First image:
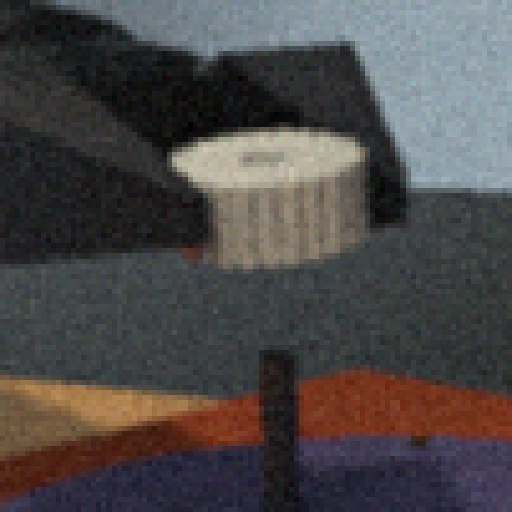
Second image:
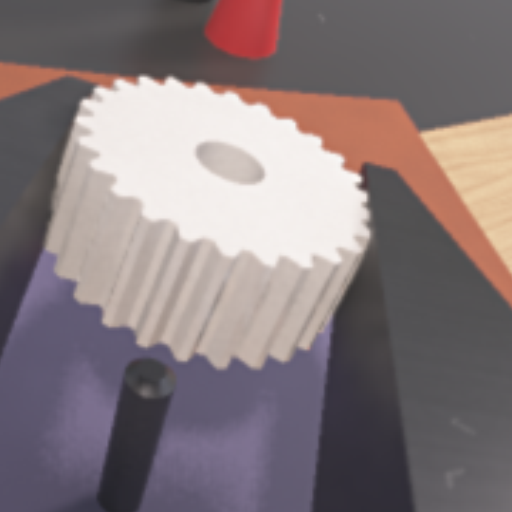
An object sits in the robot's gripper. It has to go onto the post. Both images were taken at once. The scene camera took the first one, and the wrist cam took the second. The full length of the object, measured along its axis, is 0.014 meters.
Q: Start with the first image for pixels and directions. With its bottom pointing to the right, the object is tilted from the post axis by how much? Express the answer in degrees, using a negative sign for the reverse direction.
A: 3
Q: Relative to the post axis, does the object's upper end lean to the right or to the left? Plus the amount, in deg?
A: left, 3°
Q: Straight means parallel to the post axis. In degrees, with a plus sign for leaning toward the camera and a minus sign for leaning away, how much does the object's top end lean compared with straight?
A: +8°
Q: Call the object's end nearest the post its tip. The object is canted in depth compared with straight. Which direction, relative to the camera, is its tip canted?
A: Away from the camera
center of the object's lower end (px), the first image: (270, 235)
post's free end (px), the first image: (277, 348)
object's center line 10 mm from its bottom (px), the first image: (266, 179)
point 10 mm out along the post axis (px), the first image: (276, 291)
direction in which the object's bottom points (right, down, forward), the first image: [0.11, 0.94, 0.33]
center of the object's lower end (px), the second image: (188, 260)
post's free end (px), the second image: (152, 369)
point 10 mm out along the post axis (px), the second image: (166, 317)
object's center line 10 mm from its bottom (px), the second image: (218, 190)
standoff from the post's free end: 19.9 mm
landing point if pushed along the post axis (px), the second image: (158, 371)
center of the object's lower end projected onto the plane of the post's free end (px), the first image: (273, 348)
